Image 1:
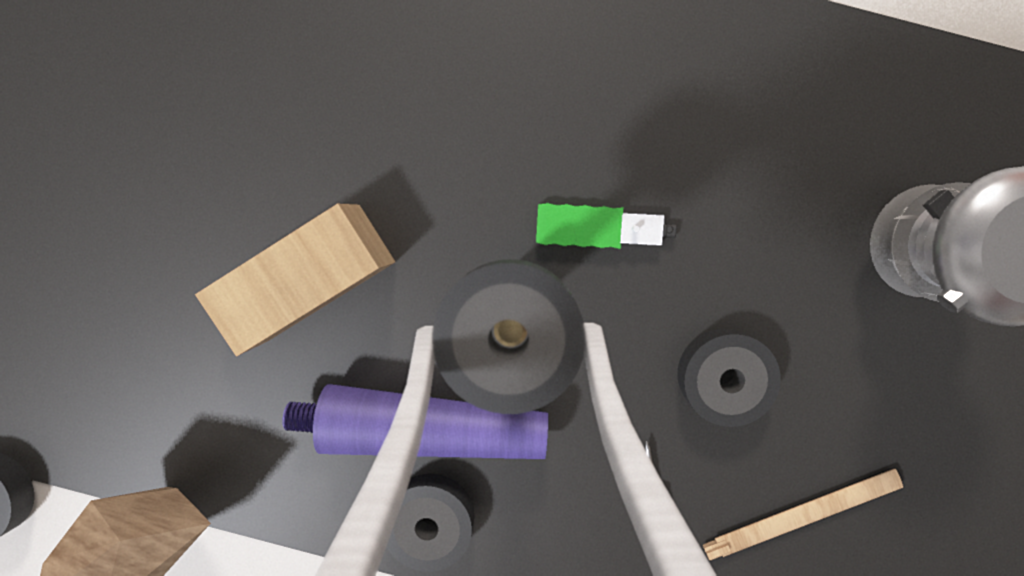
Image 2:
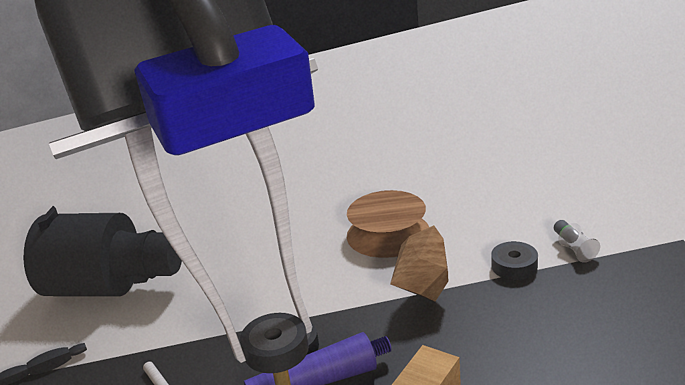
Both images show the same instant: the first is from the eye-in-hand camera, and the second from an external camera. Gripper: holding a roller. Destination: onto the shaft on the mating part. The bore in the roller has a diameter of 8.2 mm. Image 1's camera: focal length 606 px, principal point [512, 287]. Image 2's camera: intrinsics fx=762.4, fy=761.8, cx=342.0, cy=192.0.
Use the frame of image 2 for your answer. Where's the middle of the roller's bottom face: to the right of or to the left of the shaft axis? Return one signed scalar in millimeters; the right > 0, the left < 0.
0.1
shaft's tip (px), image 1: [510, 330]
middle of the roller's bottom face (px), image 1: [510, 329]
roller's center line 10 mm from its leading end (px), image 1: [508, 339]
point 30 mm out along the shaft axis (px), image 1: [503, 365]
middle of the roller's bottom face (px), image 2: [276, 351]
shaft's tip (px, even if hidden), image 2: [276, 351]
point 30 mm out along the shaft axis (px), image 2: [266, 300]
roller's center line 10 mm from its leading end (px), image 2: [273, 335]
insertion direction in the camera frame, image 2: [0.11, 0.86, 0.50]
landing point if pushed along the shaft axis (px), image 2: [276, 351]
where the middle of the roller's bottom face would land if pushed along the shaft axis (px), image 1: [510, 329]
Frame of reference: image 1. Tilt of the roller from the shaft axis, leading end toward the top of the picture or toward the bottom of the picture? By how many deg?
0 degrees
